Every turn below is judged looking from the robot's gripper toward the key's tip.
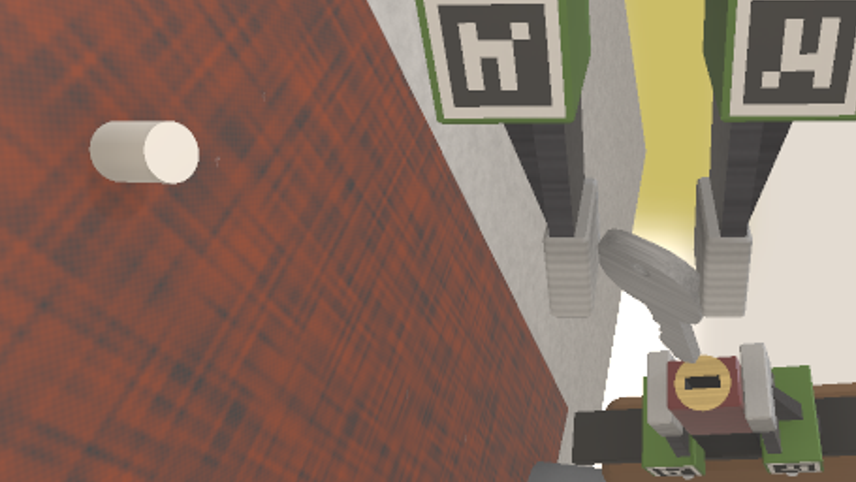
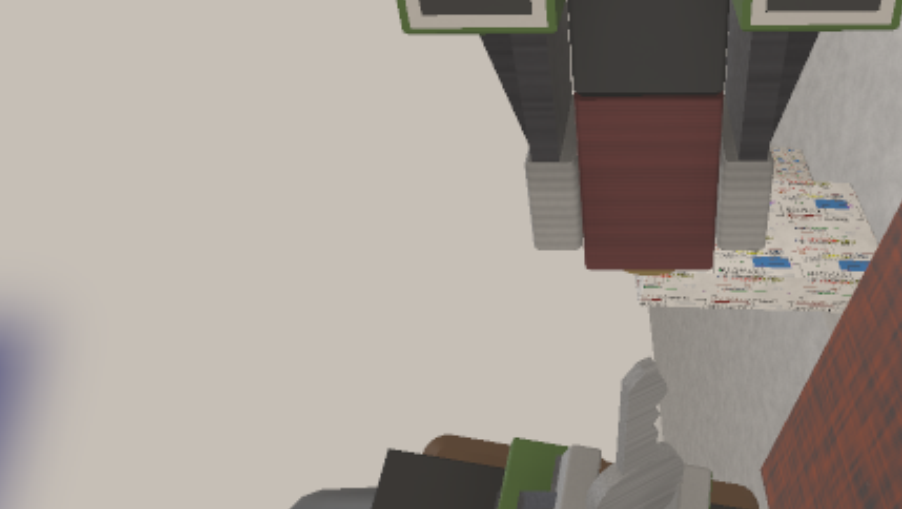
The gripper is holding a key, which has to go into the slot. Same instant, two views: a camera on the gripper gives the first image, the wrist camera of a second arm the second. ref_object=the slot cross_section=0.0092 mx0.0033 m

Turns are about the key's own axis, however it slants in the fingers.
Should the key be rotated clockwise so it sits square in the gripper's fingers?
No
